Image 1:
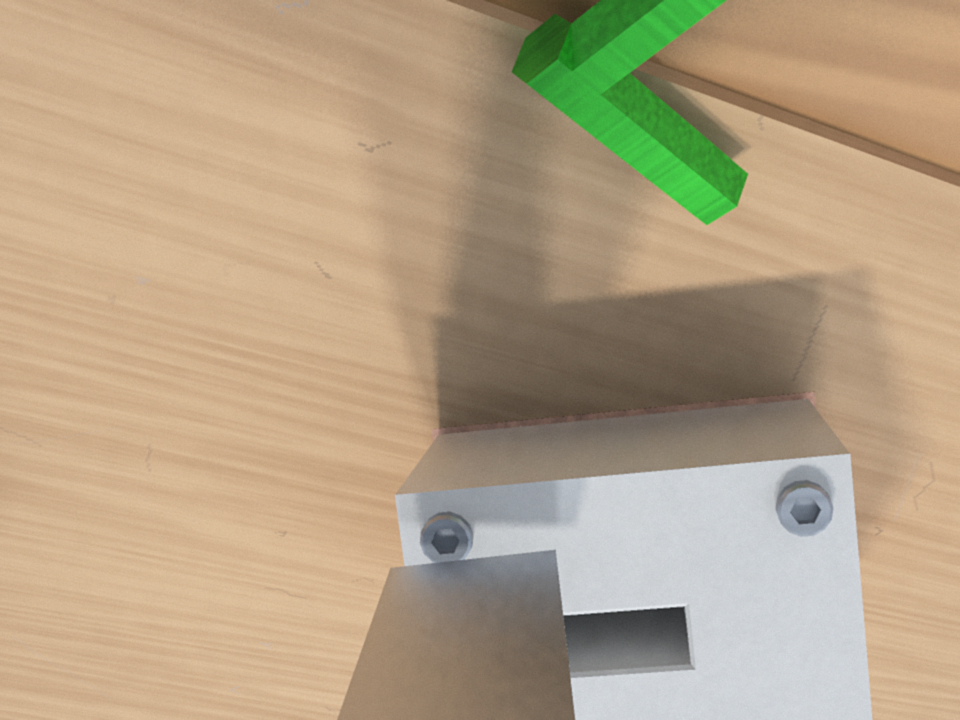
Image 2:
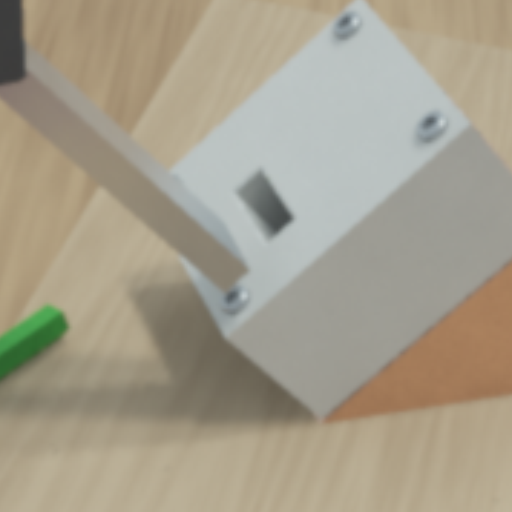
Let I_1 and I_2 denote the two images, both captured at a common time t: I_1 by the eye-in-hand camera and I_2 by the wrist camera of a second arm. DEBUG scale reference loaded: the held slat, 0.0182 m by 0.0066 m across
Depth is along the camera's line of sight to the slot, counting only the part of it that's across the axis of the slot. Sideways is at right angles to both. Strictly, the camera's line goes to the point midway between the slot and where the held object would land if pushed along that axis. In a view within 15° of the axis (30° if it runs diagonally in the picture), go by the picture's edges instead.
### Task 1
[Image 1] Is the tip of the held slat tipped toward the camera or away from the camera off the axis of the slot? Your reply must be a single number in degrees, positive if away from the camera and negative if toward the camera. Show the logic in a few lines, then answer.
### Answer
If it were straight, the held slat would be seen about 20° from end-on
It's seen about 17° from end-on
Its back end leans 20 - 17 = 3° toward the camera, so its tip points away from the camera
Answer: 3

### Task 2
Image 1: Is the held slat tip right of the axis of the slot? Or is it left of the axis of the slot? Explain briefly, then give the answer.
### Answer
Tip at x=476, y=587, slot at x=606, y=642
Gap along the axis ≈ 6.9 mm
Pushed straight in, it lands at x=483, y=567
Its miss has a component of 135.0 px left
Scale that way ≈ 8.71 px/mm
Offset = 135.0 / 8.71 = 15.5 mm
Answer: left

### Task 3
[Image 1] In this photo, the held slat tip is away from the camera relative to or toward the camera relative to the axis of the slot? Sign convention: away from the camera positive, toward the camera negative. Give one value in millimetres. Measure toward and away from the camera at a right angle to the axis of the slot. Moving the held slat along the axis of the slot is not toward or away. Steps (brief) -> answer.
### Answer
Image 1: tip at x=476, y=587, slot at x=606, y=642
Image 2: tip at x=224, y=257, slot at x=262, y=204
Let g be the gap along the axis, d the offset away from image 1's camera, and s the offset to the right in image 1
s ≈ -15.5 mm
In image 1 it looks -4.9 mm out along the axis: 0.37 g + 0.92 d + 0.13 s = -4.9
In image 2 it looks -1.6 mm out along the axis: 0.79 g - 0.26 d + 0.56 s = -1.6
Solving: g = 7.0 mm, d = -6.0 mm
Answer: -6.0
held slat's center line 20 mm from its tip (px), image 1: x=469, y=651
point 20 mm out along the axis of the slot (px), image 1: x=602, y=718
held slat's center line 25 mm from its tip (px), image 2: x=135, y=178
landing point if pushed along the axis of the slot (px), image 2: x=246, y=277
